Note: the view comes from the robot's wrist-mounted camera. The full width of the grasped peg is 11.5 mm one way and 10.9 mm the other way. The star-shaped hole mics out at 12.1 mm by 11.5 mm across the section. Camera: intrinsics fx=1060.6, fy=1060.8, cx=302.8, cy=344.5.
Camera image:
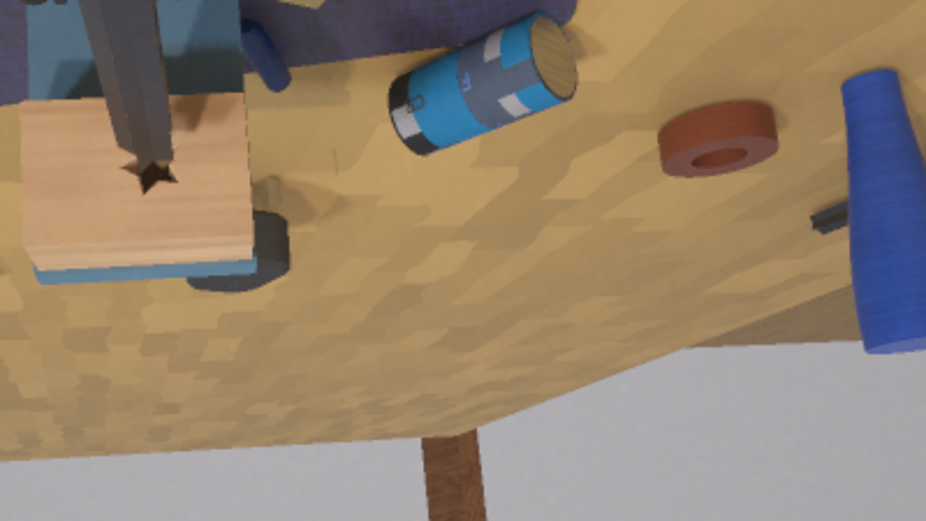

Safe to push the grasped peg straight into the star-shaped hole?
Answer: Yes. It's lined up and straight, so slide it straight in.
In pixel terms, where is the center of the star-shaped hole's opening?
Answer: [152, 165]
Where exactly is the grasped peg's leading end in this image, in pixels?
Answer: [148, 145]
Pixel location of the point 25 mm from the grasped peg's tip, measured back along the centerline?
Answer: [137, 90]
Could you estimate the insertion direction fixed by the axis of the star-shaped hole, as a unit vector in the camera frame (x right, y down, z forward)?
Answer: [-0.07, 0.20, 0.98]
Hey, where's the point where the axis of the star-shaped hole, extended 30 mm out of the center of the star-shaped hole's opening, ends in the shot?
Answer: [140, 104]
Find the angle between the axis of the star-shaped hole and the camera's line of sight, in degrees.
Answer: 21
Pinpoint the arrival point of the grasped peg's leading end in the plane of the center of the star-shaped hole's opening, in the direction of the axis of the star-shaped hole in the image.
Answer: [152, 165]
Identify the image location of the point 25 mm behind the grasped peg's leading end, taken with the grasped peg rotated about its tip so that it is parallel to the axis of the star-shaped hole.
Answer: [138, 90]
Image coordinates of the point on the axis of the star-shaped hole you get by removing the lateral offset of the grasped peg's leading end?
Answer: [148, 144]
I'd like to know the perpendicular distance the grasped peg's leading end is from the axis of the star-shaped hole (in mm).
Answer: 0.1
